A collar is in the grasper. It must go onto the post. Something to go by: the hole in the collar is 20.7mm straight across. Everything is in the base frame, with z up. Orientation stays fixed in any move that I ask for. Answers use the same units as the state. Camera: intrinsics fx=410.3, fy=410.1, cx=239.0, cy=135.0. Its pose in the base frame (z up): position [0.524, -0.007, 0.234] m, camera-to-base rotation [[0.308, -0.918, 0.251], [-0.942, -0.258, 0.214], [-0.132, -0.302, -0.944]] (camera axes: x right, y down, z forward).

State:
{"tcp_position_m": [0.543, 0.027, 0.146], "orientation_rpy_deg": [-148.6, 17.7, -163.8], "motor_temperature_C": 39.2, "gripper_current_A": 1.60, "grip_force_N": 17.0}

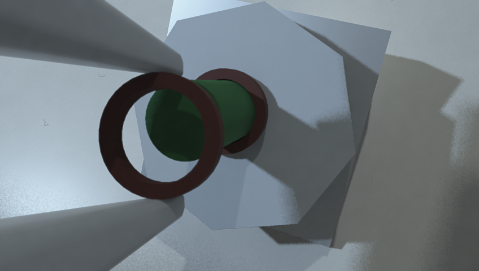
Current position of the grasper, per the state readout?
[0.543, 0.027, 0.146]
